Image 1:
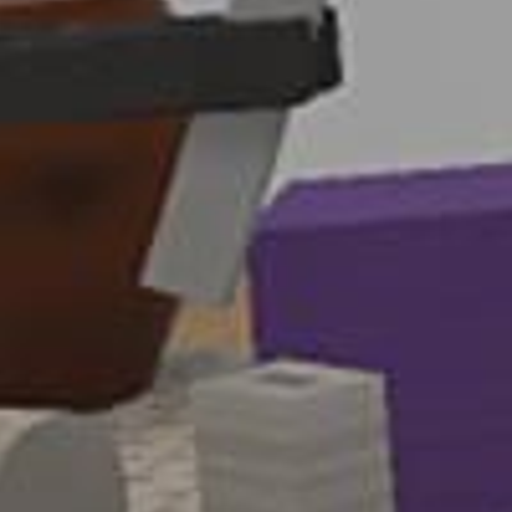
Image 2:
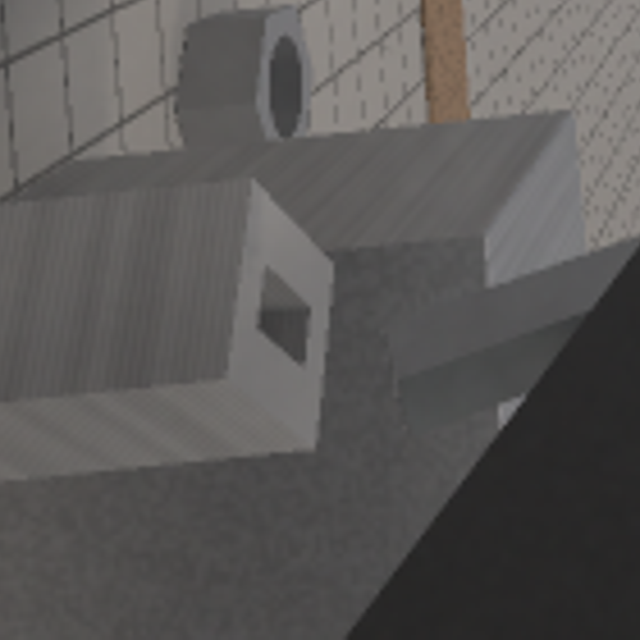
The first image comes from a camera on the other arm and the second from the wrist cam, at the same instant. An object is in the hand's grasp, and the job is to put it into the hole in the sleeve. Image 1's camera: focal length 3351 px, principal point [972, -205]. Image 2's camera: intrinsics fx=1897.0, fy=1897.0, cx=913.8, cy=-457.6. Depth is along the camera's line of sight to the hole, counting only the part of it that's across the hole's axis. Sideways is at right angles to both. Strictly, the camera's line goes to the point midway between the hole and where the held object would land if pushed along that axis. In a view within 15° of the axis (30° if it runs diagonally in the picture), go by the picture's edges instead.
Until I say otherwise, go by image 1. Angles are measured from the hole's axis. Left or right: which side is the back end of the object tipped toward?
Right
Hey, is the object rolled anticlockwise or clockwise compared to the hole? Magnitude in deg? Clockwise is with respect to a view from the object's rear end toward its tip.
39° anticlockwise
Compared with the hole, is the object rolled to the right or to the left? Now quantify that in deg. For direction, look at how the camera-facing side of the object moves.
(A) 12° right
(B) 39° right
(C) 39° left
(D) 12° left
B
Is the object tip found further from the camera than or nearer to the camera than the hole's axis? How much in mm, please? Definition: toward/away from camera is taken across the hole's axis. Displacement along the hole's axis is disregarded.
2.2 mm further
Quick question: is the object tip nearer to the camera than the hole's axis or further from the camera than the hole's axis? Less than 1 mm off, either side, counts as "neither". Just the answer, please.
further
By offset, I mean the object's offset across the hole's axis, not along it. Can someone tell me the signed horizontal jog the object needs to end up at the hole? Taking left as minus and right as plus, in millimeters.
+9.1 mm
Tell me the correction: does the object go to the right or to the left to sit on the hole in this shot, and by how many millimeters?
To the right, 9.1 millimeters
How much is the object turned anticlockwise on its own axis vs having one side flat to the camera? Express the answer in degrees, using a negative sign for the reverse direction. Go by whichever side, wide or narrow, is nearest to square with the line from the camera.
-14
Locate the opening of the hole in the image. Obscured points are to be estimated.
[285, 379]
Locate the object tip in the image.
[185, 296]
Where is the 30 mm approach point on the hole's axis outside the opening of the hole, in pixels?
[261, 82]
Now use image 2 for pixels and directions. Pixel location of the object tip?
[393, 380]
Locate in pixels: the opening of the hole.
[285, 317]
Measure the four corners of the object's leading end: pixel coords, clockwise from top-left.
[379, 326], [395, 381], [408, 438], [391, 380]
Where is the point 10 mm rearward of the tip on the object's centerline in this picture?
[564, 318]
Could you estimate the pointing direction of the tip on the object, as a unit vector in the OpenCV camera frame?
[-0.91, 0.21, -0.36]
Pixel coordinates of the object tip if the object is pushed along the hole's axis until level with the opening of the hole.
[233, 397]
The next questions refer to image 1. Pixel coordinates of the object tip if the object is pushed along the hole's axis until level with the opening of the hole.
[192, 386]
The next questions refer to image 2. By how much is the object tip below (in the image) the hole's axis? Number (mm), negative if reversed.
4.1
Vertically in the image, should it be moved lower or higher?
Higher
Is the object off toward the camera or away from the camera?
toward the camera
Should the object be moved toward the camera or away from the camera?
away from the camera
